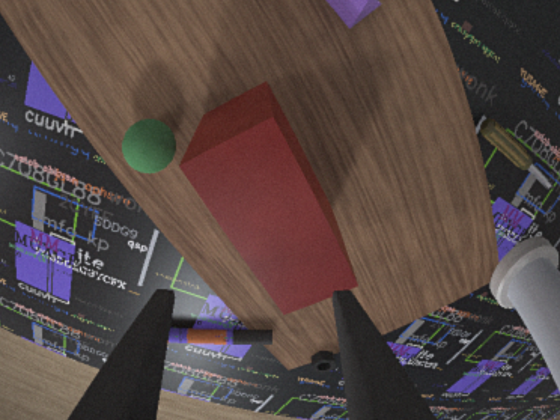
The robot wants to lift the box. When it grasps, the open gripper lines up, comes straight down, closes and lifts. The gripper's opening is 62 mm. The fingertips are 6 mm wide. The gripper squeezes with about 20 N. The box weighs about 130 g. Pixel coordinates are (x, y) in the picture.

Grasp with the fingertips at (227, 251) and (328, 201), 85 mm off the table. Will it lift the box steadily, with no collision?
Yes.
